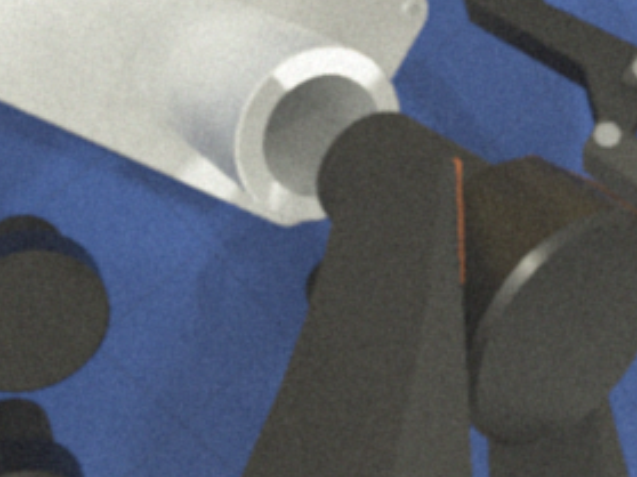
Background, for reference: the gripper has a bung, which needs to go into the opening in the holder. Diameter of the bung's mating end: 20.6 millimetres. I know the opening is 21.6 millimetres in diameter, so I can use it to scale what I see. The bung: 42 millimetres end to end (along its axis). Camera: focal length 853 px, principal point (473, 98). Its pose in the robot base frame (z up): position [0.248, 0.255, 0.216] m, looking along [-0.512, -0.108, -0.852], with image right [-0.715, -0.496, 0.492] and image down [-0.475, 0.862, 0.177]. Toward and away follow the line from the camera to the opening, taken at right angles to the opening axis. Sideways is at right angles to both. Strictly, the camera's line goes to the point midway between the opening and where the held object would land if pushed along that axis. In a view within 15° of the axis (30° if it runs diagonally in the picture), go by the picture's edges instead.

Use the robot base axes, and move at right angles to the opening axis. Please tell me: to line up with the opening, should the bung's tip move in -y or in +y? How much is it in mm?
-y, 0.4 mm
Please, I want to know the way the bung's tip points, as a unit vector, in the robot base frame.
[0.23, -0.09, -0.97]
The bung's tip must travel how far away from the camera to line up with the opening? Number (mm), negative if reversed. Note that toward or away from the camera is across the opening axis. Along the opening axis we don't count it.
4.7
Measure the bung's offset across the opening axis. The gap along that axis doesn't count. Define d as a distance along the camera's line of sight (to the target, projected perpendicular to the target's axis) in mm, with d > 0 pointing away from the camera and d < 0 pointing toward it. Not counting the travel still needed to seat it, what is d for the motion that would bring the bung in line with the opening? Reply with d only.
4.7
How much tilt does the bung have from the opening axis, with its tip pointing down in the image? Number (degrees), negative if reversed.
-4.9
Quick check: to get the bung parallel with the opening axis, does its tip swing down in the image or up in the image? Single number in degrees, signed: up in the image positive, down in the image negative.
-4.9
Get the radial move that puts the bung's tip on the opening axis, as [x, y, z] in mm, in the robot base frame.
[-4.6, -0.4, -0.8]
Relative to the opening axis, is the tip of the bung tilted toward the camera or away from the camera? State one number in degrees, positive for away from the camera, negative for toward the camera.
-4.2
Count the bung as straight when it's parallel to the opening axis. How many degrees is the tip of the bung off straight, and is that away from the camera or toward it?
4.2°, toward the camera
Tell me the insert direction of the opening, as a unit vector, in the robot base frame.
[0.16, 0.00, -0.99]
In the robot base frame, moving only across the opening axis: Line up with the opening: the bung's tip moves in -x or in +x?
-x
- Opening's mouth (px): (323, 135)
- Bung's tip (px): (374, 170)
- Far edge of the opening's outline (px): (368, 163)
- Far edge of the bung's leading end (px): (414, 194)
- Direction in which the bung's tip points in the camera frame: [-0.60, -0.36, 0.72]
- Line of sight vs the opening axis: 33.1°
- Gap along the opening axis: 23.1 mm
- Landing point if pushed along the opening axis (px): (301, 125)
